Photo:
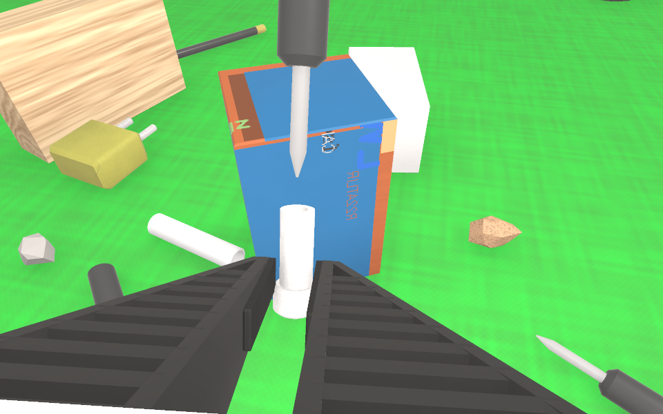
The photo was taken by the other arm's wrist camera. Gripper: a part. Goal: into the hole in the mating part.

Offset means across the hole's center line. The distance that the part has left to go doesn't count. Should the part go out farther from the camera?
No
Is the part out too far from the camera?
Yes
